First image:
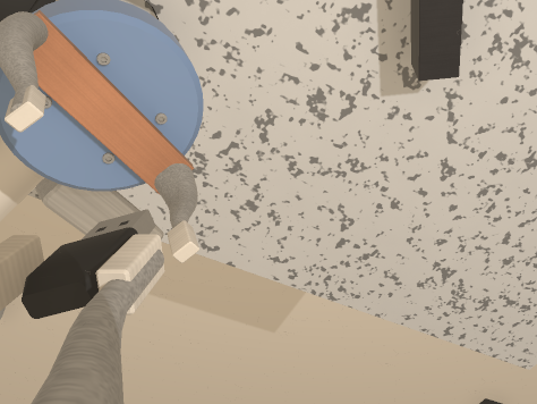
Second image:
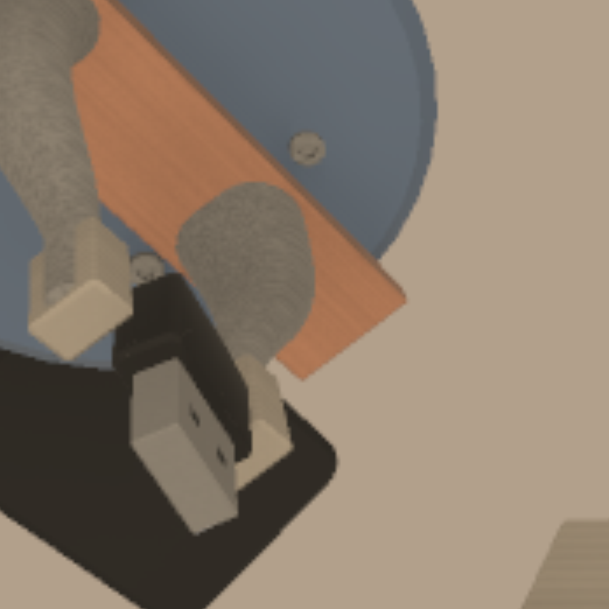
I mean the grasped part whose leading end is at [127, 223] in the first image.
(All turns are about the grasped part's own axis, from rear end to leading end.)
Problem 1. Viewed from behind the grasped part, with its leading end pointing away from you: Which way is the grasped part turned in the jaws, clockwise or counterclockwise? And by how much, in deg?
15 deg counterclockwise

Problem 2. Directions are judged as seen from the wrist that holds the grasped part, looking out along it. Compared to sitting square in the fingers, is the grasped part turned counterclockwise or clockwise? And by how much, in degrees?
15 deg counterclockwise

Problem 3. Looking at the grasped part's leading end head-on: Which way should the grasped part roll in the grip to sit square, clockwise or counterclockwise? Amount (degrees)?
15 deg counterclockwise

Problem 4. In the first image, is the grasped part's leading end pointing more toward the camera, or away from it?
away
